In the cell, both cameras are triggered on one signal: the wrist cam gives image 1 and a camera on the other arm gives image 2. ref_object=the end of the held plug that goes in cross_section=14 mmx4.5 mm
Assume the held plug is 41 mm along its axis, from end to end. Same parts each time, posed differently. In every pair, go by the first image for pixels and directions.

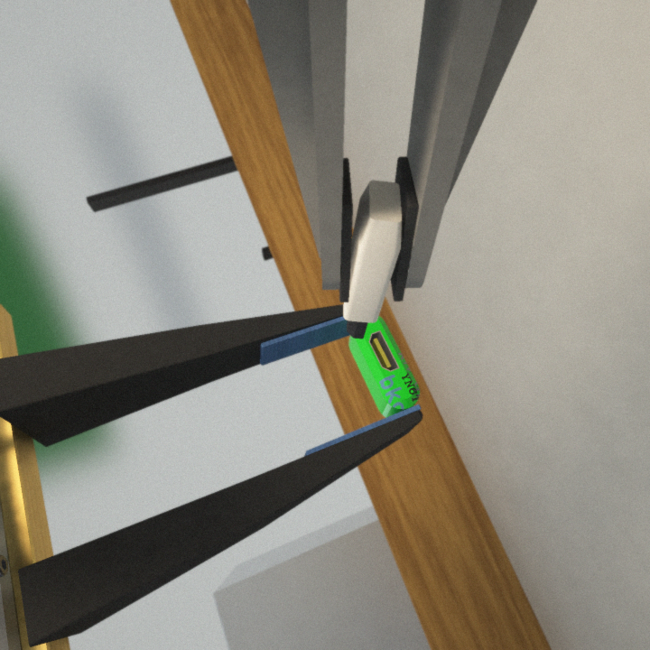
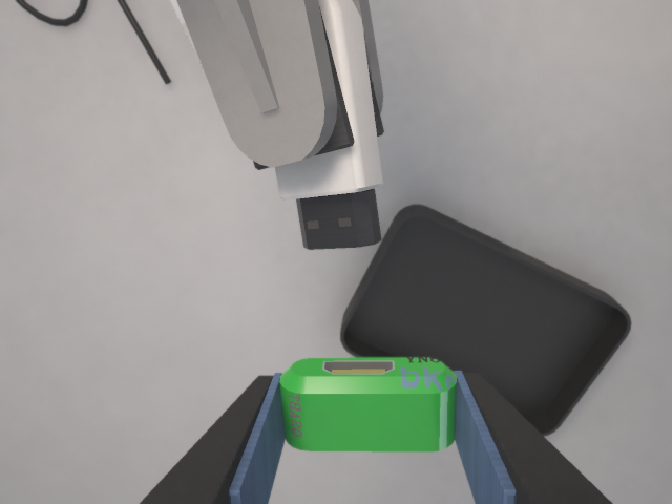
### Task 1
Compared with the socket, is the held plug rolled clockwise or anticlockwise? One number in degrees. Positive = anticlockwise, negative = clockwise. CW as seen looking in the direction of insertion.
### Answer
-26

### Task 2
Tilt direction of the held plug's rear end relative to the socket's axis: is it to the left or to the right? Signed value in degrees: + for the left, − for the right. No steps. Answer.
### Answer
-2

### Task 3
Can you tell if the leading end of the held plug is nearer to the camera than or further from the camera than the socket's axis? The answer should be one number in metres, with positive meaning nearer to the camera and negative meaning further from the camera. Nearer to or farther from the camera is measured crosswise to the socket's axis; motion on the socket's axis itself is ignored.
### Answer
0.0058
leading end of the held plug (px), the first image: (354,317)

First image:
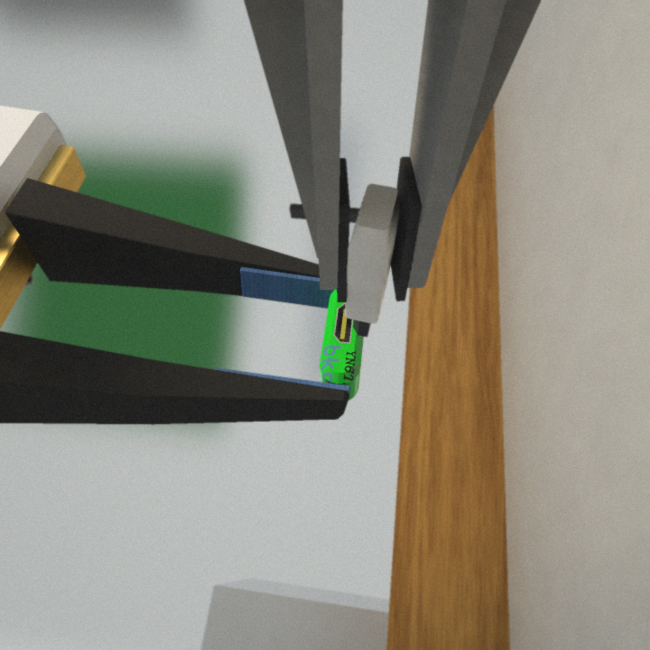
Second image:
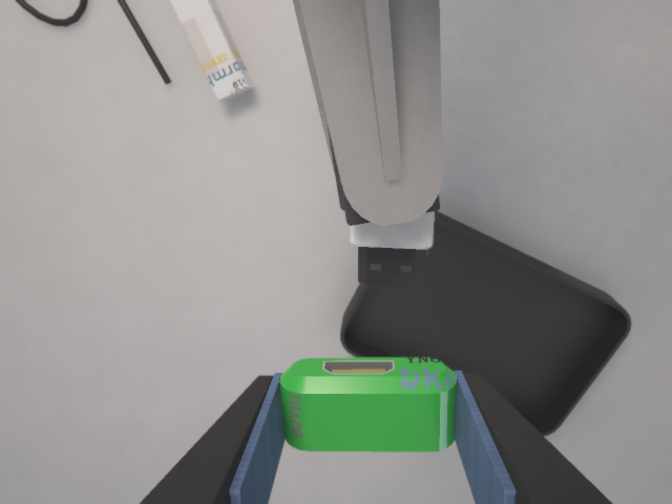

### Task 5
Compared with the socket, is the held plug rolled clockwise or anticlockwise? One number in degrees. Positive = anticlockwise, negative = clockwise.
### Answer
-7

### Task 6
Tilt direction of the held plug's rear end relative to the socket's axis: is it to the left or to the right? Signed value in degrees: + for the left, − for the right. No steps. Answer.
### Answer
-1

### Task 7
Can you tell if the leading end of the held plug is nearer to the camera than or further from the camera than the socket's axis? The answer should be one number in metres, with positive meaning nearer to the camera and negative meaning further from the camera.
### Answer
0.0075
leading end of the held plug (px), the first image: (364,314)

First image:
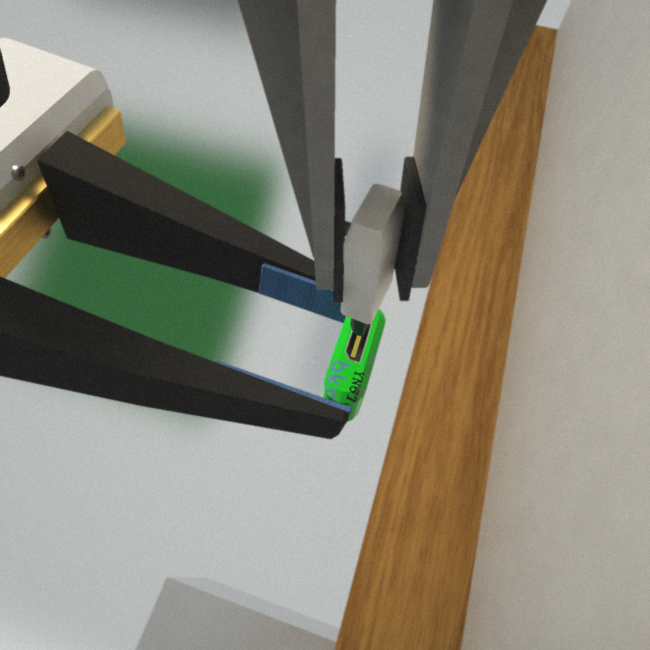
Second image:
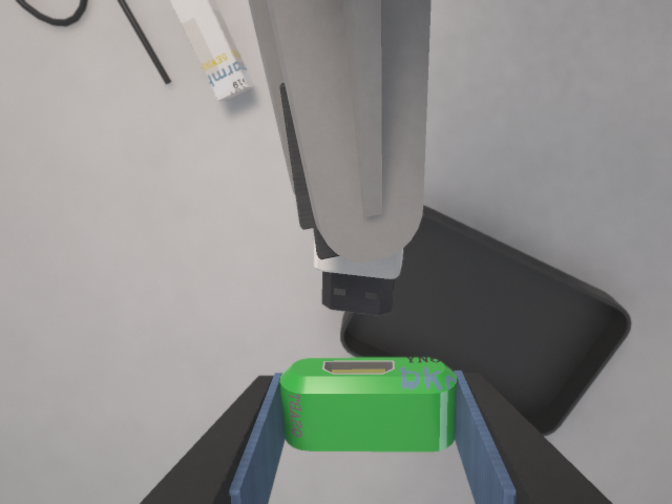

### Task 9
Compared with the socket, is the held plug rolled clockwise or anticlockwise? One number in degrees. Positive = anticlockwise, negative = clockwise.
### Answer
-8

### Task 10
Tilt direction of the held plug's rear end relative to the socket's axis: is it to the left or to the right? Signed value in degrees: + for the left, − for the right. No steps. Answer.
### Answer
4

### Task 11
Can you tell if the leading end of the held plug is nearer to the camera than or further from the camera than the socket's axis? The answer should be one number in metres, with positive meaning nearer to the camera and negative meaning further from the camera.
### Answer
-0.0001
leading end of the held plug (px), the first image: (364,314)
